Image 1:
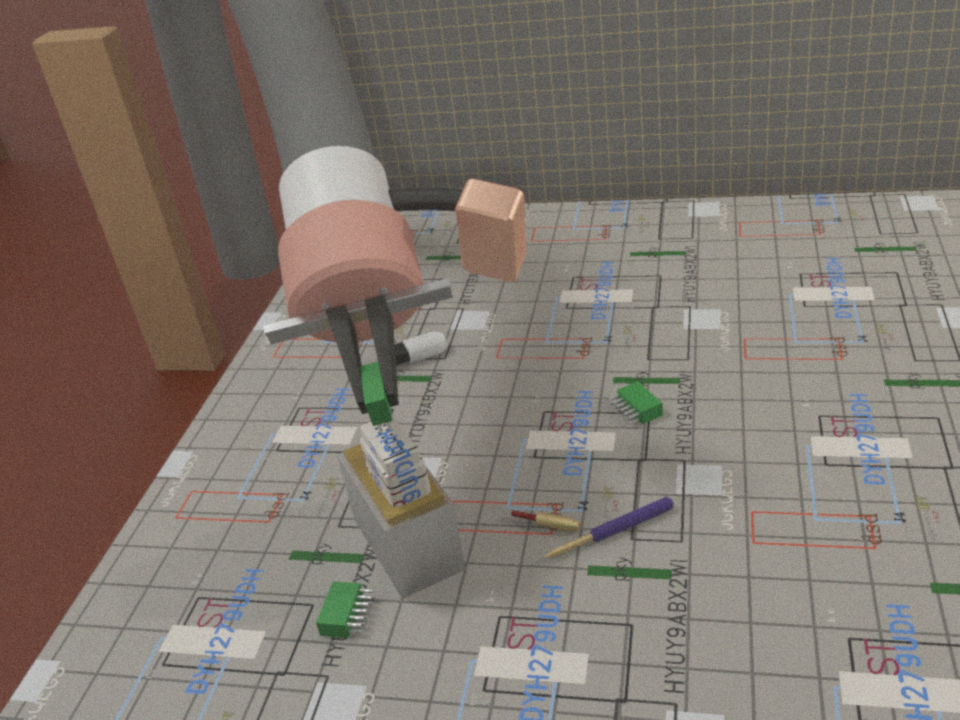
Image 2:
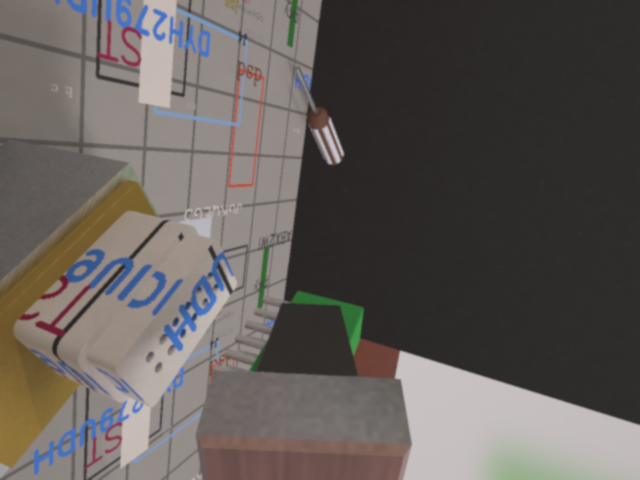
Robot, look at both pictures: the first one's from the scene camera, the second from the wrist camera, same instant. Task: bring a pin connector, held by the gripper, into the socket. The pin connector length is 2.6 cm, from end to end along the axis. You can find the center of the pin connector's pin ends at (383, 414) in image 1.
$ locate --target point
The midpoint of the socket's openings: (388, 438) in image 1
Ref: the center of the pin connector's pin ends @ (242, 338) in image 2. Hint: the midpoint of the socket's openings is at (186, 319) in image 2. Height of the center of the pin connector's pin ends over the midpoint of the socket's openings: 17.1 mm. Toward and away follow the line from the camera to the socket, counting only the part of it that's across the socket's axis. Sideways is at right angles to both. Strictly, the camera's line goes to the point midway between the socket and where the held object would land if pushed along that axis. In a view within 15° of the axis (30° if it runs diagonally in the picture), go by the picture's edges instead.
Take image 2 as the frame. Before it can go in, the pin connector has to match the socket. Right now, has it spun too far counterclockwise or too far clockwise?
clockwise

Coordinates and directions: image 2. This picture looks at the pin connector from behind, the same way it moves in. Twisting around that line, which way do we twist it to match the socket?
Counterclockwise.

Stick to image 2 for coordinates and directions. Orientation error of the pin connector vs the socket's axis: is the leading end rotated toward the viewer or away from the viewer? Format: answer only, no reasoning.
toward

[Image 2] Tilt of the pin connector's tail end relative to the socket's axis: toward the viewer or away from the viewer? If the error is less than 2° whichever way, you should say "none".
away

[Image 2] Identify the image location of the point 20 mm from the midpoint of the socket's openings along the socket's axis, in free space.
(251, 342)

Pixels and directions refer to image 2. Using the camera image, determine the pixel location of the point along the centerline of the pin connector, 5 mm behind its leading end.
(261, 344)

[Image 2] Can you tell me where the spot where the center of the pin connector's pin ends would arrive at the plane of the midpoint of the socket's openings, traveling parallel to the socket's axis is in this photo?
(186, 319)

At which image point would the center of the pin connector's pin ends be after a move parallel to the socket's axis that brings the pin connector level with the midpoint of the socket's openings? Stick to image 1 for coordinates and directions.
(388, 438)
